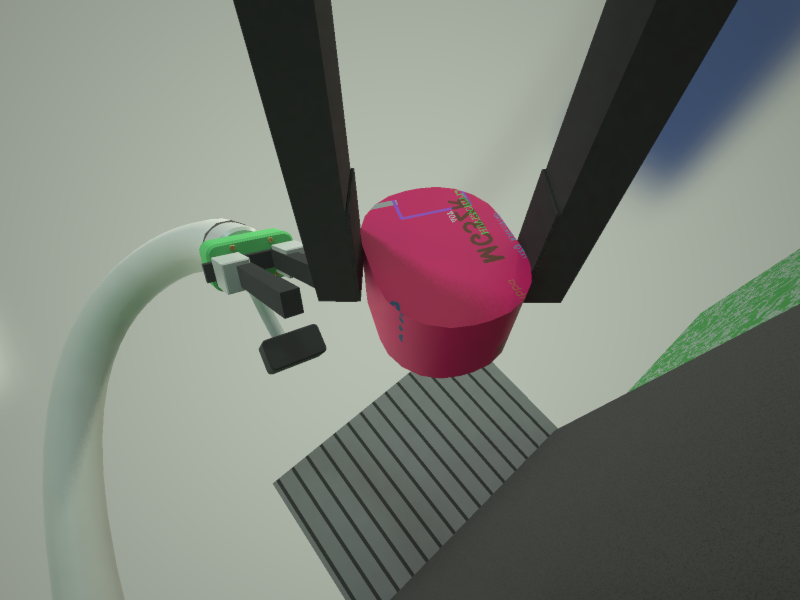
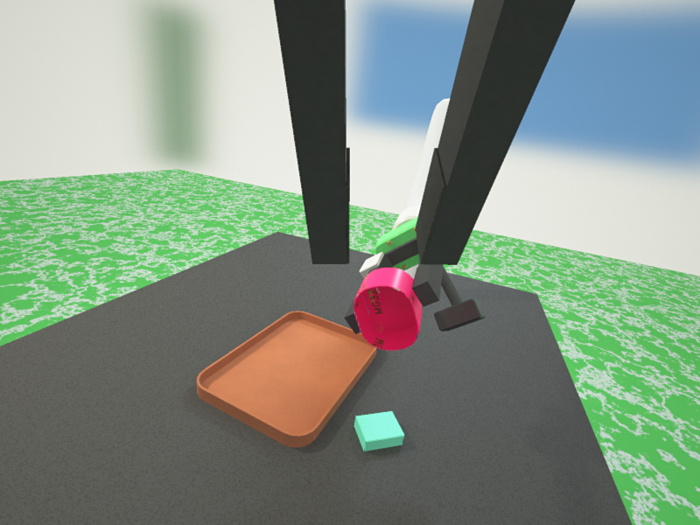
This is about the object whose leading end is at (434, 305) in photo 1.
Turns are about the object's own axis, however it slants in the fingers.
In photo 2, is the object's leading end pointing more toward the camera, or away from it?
Toward

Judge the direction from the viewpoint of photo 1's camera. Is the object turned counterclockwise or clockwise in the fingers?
Counterclockwise

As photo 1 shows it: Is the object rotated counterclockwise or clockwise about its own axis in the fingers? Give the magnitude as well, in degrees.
Counterclockwise, 18°
